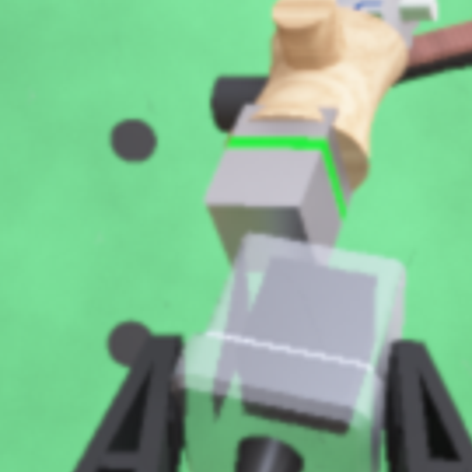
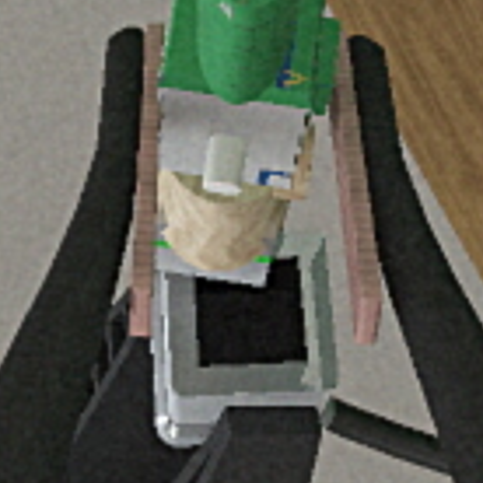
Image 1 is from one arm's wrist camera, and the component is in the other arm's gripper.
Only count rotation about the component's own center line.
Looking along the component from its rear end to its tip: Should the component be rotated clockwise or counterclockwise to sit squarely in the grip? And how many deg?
counterclockwise, 7°
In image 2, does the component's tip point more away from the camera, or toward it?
away
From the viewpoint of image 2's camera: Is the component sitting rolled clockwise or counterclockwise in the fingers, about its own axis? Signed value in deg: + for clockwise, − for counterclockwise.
7
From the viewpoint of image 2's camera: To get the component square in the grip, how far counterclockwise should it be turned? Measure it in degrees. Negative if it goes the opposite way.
7
